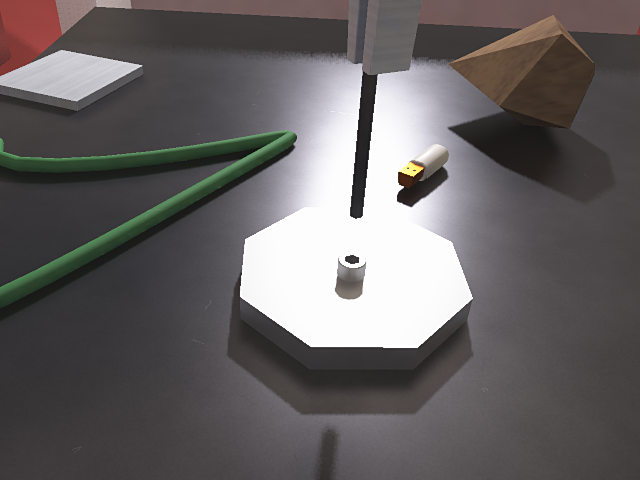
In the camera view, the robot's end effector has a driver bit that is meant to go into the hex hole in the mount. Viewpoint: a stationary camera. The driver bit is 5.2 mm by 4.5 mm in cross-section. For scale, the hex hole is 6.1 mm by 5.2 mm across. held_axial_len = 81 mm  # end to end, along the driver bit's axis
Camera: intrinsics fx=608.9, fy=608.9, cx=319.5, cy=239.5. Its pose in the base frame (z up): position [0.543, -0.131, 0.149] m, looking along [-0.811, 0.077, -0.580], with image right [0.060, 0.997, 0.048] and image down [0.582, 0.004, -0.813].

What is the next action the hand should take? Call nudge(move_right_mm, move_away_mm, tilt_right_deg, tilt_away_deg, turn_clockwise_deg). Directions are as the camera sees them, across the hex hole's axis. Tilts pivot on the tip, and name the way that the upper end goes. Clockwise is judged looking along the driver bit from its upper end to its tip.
nudge(0.2, 0.2, 0, 0, 0)
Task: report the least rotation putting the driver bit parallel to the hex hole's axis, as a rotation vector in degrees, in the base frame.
[0, 0, 0]
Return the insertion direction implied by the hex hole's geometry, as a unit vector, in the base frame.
[0.00, 0.00, -1.00]
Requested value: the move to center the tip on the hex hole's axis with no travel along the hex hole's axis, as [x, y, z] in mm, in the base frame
[-0.1, 0.3, 0.0]
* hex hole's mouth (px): [352, 259]
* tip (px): [356, 215]
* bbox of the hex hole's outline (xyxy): [344, 254, 359, 264]
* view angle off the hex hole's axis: 53°
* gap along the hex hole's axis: 0.0190 m
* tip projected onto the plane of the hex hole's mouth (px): [351, 259]
